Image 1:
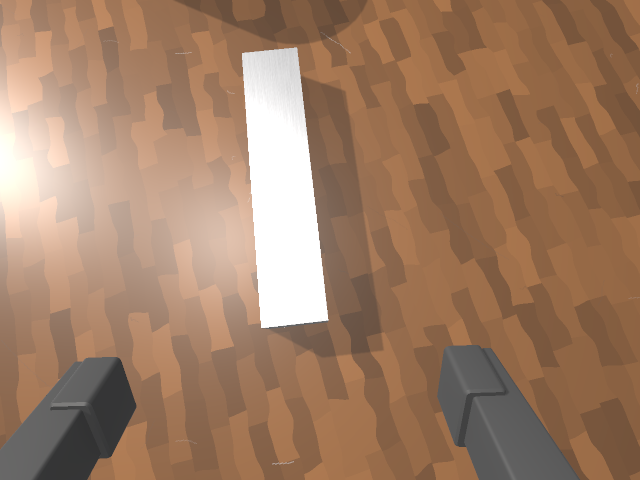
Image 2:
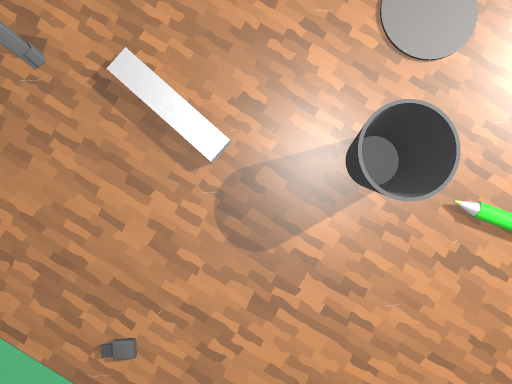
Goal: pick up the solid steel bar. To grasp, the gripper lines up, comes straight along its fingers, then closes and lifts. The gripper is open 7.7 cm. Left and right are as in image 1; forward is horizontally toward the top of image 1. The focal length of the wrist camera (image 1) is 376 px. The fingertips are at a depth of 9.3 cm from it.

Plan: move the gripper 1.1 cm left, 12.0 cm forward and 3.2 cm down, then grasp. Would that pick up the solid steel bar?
No

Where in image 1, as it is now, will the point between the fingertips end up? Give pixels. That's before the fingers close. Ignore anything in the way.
(273, 58)

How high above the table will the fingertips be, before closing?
4.2 cm

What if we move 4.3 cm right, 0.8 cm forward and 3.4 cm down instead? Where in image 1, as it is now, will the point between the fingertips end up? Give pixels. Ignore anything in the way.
(421, 341)

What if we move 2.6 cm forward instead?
(287, 275)
